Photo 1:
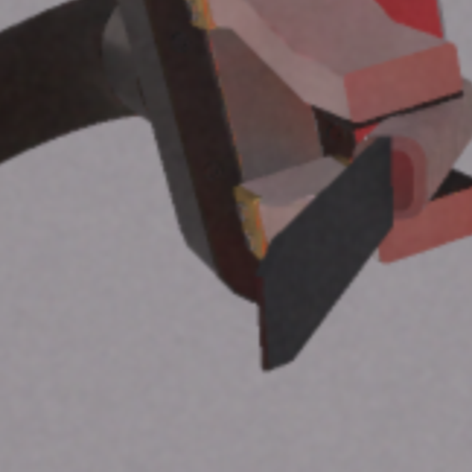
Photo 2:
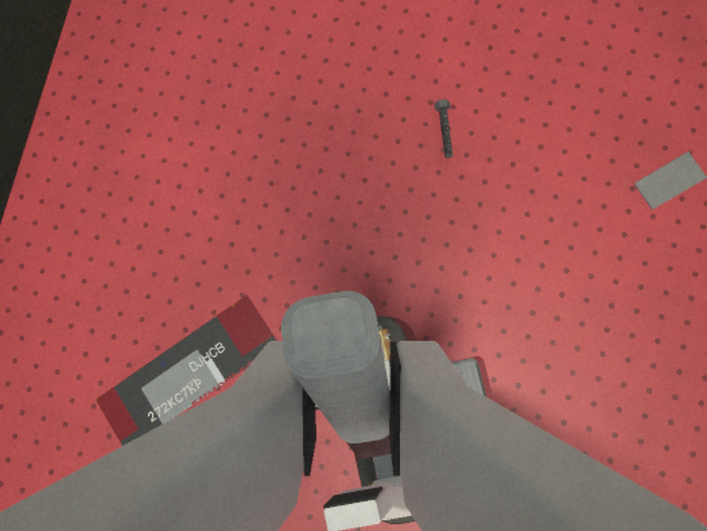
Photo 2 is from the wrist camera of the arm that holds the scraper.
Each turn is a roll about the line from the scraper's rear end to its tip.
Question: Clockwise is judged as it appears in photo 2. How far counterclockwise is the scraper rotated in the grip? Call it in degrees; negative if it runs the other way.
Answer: 8
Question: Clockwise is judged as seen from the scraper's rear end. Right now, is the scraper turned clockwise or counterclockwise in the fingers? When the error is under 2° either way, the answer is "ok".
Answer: Counterclockwise
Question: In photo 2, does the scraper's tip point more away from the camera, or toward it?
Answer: Away
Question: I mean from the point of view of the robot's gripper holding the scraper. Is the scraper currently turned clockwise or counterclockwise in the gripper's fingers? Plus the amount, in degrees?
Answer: Counterclockwise, 8°
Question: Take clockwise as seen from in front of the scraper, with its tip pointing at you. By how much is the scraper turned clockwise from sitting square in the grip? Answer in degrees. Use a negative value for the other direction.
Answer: 8
